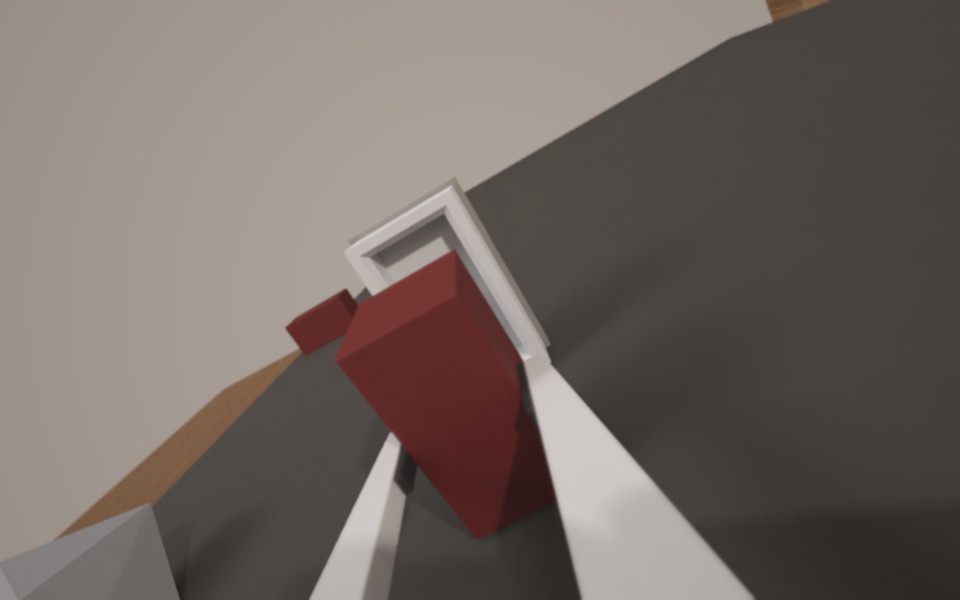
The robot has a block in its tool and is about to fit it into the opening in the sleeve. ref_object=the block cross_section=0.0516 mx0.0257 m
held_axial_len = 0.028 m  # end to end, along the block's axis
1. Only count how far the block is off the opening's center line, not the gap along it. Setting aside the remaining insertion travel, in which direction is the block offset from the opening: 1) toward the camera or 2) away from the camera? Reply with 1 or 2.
2

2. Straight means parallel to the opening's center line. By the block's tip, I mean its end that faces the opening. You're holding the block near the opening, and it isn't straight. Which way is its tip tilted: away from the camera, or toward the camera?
toward

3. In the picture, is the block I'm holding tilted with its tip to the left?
Yes

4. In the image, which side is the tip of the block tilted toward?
Left

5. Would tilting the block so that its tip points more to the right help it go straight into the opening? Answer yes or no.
yes

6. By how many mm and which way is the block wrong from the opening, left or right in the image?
4.4 mm right

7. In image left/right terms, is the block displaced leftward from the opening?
No

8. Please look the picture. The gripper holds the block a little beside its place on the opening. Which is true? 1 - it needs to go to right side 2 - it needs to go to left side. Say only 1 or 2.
2
